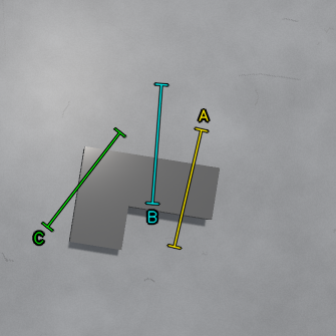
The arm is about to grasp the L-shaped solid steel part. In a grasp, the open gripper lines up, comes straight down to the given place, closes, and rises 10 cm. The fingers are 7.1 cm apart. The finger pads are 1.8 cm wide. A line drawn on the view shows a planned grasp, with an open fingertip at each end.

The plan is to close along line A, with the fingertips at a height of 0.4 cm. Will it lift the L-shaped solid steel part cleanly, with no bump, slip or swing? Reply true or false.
true
